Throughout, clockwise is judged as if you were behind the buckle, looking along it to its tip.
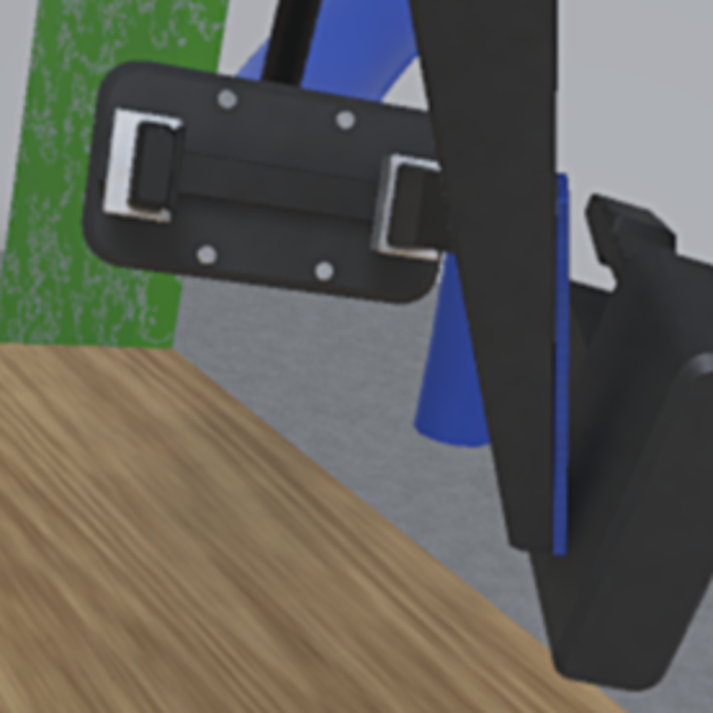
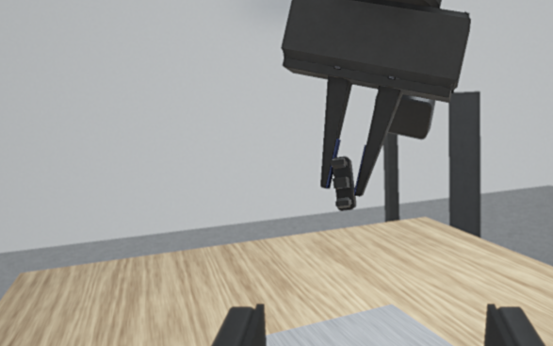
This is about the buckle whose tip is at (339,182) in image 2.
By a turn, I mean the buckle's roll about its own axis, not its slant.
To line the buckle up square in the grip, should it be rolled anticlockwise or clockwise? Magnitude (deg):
20 deg anticlockwise
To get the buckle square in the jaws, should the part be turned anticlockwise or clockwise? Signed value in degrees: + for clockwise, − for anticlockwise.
-20
